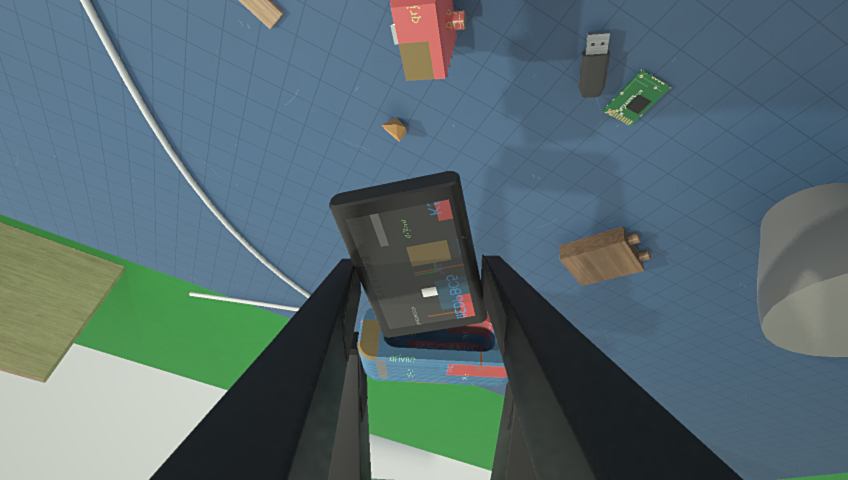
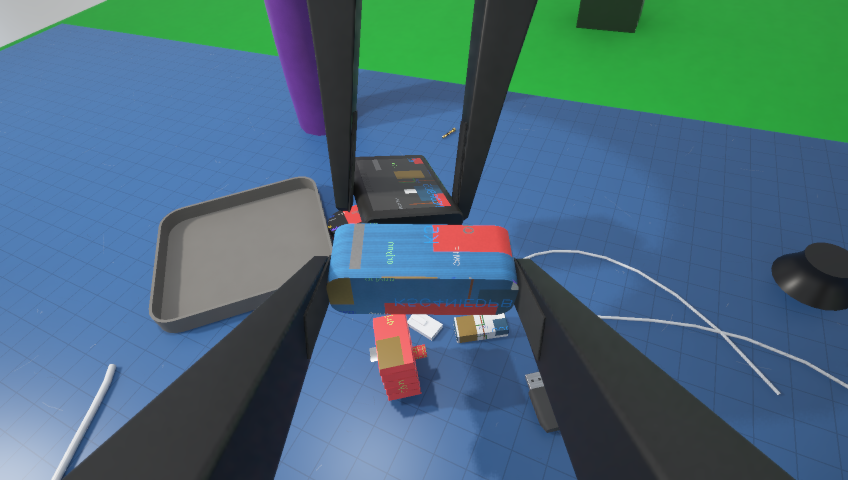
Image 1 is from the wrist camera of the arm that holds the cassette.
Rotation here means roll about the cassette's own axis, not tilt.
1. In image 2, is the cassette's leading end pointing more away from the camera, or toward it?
toward
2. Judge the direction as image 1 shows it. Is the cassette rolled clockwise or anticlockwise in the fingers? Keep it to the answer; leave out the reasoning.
clockwise
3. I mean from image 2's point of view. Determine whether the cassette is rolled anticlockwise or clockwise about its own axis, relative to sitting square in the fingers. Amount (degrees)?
2.1° anticlockwise
